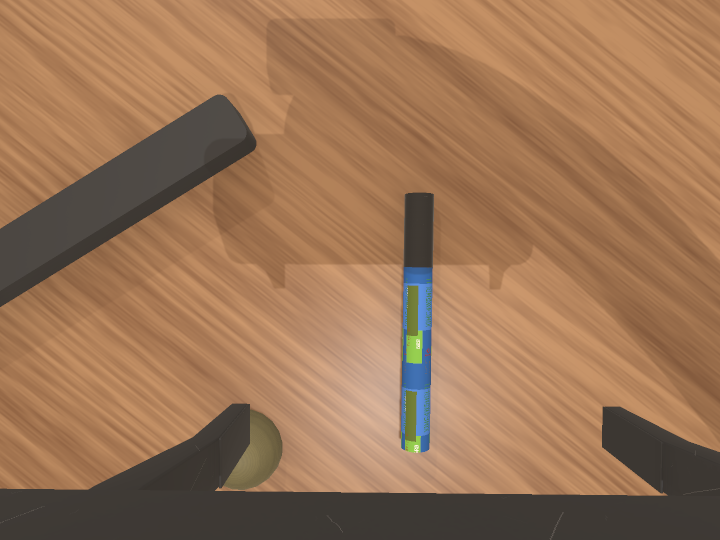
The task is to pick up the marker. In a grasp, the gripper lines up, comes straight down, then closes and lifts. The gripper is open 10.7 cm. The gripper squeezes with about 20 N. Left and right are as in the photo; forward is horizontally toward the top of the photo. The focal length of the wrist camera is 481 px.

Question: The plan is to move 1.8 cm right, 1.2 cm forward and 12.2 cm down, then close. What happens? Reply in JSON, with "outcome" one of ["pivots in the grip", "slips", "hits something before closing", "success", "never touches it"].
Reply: {"outcome": "success"}

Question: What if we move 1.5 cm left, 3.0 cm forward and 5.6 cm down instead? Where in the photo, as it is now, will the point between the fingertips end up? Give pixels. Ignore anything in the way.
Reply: [374, 308]

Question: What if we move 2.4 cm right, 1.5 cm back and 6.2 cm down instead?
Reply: [462, 410]
